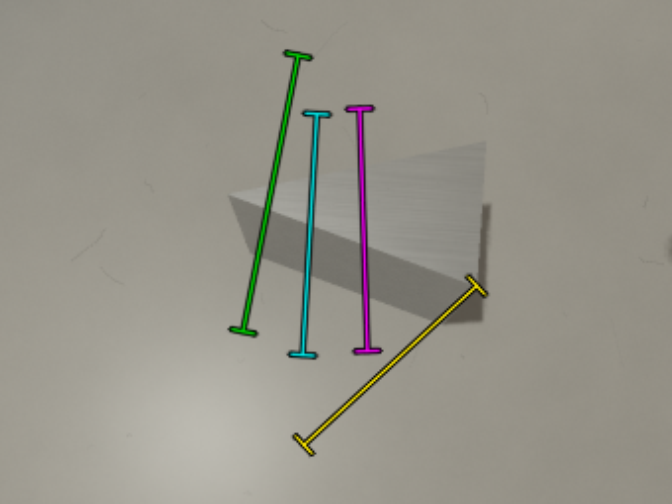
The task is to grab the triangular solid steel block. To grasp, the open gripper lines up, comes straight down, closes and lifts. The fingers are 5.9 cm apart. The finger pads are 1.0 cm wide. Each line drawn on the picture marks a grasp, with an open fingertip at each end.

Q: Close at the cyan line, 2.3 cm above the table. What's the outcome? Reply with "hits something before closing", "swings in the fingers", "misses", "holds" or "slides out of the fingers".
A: holds
